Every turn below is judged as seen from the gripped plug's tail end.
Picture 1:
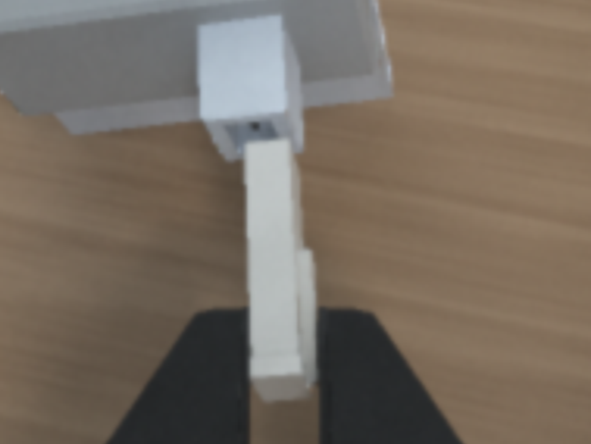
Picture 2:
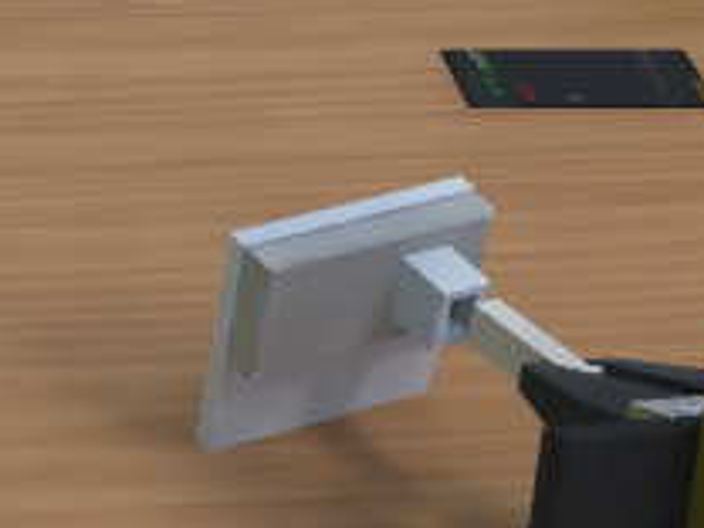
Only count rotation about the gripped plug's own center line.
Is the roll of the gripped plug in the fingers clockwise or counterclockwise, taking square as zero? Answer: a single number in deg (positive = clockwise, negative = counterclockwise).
-9
